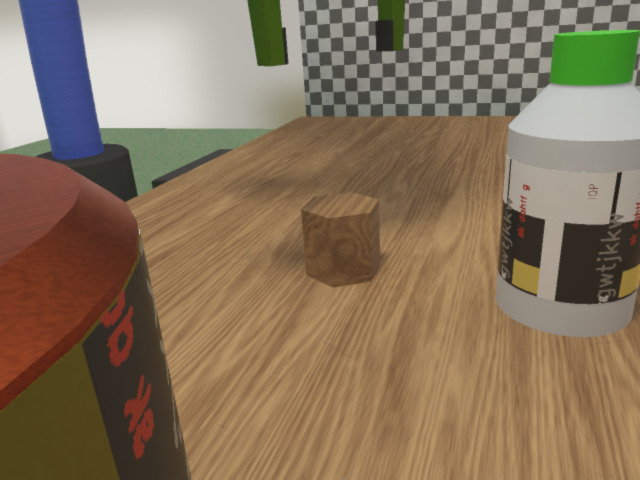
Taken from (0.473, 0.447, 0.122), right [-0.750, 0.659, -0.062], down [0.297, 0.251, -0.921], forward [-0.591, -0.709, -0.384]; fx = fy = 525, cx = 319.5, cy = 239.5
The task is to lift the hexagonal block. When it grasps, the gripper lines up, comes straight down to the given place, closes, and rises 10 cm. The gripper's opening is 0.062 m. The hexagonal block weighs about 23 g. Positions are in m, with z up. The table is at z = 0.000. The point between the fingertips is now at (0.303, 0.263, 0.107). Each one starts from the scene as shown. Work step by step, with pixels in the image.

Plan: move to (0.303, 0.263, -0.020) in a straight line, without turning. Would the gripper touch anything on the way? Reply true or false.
Path of the gripper's tip: (336, 57) to (348, 304)
Height above the table: 0.107 m to -0.020 m
After 0.108 m, a finger hits the table at (381, 250).
Answer: true

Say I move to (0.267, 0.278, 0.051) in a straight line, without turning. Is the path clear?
Path of the gripper's tip: (336, 57) to (413, 166)
Height above the table: 0.107 m to 0.051 m
Nothing is in the way.
Answer: Yes.
